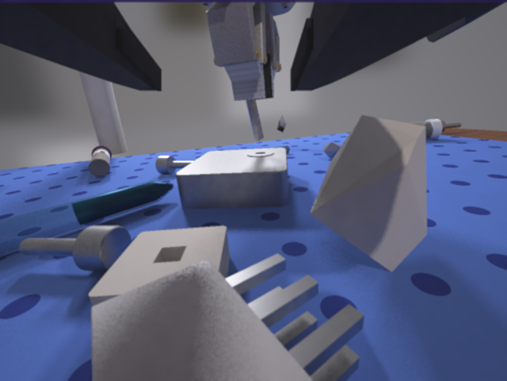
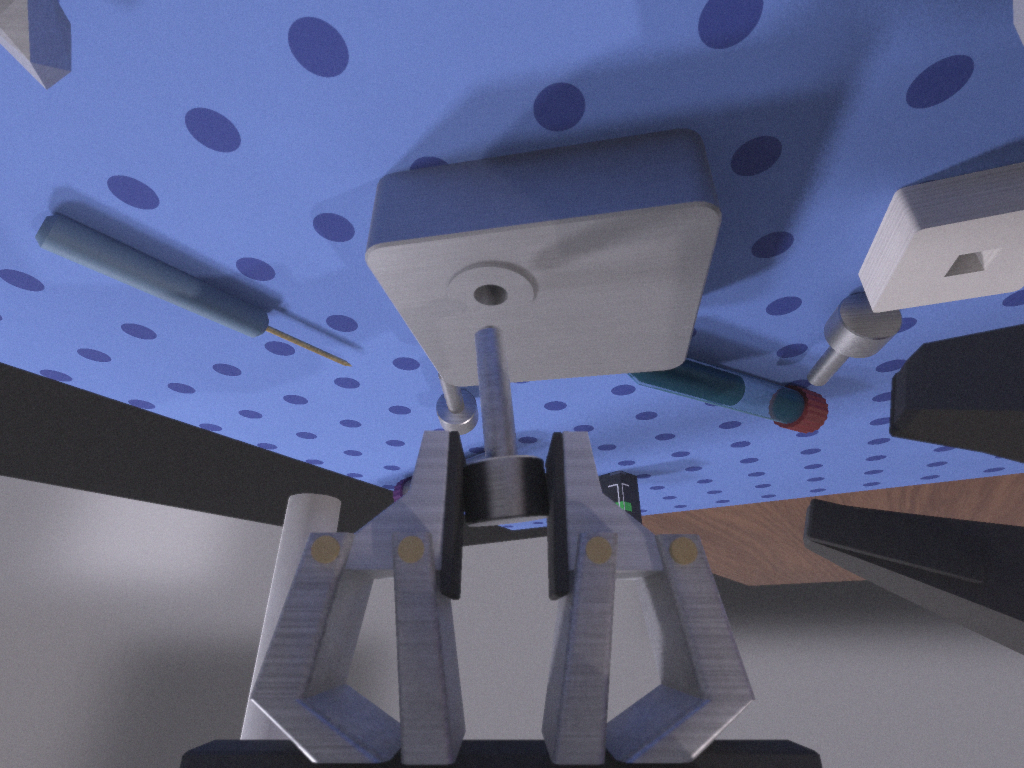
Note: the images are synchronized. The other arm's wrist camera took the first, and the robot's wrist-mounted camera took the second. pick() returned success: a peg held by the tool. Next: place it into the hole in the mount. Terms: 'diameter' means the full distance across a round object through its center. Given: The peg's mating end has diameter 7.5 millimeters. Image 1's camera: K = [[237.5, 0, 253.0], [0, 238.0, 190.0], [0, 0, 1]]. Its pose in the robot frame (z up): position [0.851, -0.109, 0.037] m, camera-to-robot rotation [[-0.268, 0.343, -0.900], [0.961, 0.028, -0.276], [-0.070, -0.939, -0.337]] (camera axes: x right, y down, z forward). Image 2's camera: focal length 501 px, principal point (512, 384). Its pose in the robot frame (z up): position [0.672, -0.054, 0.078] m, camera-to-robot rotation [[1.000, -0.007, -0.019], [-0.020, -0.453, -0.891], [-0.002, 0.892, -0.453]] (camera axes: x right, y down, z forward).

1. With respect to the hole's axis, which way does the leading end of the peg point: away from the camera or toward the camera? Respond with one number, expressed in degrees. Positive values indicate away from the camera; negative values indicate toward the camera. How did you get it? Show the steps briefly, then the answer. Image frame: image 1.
If it were straight, the peg would be seen about 82° from end-on
It's seen about 78° from end-on
Its tail end leans 82 - 78 = 4° toward the camera, so its leading end points away from the camera
Answer: +4
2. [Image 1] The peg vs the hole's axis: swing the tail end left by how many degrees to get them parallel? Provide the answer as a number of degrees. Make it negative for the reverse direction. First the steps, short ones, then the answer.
Leading end at (259, 140)
30 mm back along its center line: (250, 101)
If it were straight, that would be at (257, 100)
The difference has a component of 6.5 px left
At about 1.32 px/mm, that's 6.5 / 1.32 = 4.9 mm
Its tail end leans asin(4.9 / 30) = 9° that way, so its leading end points right
Answer: -9
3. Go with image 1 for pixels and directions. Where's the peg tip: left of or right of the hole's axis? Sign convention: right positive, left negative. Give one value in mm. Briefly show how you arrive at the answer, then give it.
Leading end at (259, 140), hole at (260, 153)
Gap along the axis ≈ 10.5 mm
Pushed straight in, it lands at (260, 153)
Its miss has a component of 0.1 px right
Scale that way ≈ 1.22 px/mm
Offset = 0.1 / 1.22 = 0.1 mm
Answer: +0.1
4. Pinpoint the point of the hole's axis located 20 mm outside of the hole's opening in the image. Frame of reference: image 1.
(258, 127)
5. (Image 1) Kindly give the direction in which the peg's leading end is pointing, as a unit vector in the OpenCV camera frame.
[0.23, 0.89, 0.39]
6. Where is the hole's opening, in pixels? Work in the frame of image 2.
(490, 295)
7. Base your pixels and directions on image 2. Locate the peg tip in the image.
(488, 329)
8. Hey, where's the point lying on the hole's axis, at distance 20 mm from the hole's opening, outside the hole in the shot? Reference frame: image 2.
(489, 363)
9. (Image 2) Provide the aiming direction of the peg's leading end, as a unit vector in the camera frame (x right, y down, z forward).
[-0.11, -0.94, 0.32]
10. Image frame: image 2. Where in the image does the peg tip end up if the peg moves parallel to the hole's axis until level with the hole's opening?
(489, 295)
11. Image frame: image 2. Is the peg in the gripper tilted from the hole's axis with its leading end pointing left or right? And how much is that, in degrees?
7° left
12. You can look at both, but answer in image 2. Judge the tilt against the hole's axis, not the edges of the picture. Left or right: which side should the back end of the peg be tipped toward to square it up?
Left
